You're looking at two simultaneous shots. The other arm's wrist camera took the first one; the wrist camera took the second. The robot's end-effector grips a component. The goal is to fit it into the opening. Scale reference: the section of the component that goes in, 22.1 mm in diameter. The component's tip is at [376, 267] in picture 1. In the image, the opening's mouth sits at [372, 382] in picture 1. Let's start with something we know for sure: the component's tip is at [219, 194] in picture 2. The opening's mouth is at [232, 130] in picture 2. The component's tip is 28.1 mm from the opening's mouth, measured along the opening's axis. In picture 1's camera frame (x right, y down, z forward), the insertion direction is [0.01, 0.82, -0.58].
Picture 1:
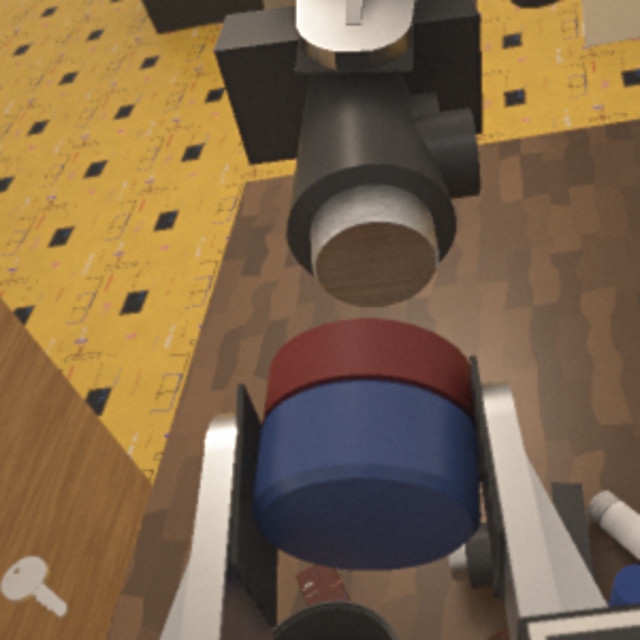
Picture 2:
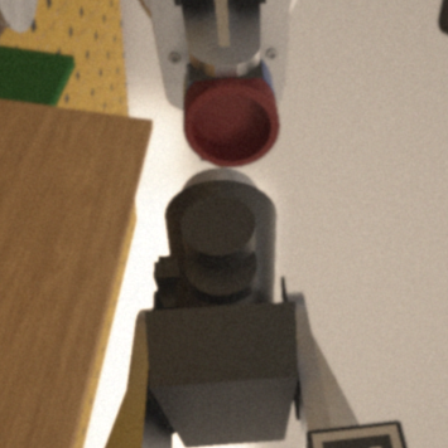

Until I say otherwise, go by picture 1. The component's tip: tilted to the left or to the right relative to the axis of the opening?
Right
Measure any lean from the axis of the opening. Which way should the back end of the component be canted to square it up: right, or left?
It should be canted right.
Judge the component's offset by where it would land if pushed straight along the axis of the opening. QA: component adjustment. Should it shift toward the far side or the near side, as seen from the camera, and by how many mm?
Near side, 5.0 mm
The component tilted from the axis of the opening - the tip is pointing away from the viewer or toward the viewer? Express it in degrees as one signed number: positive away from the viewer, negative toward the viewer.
-1.4
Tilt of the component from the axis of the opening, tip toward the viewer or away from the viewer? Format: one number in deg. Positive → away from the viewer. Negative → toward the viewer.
-1.4
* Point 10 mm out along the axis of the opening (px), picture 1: [374, 329]
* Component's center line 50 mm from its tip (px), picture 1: [357, 94]
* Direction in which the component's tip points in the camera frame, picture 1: [0.11, 0.80, -0.59]
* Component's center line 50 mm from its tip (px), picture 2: [228, 359]
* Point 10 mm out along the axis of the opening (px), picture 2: [233, 150]
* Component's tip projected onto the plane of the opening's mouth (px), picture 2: [216, 132]
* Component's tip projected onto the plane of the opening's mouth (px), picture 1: [371, 400]
